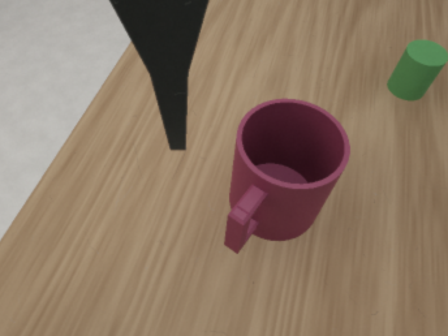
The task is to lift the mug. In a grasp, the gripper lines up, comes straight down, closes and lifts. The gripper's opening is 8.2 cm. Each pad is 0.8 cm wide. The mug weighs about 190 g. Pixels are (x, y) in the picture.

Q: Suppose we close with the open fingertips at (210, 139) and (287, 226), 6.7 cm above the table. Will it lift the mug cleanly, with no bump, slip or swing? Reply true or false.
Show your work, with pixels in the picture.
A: Way in: clear.
The fingers overlap it by 1.7 cm from their tips.
Width at the pads: 3.3 cm
Once gripped, the pads press on it head-on.
Weight: about 190 g
Center of mass: (276, 182), 3.0 cm horizontally from the middle of where it's gripped
The pads can hold that.
Answer: true
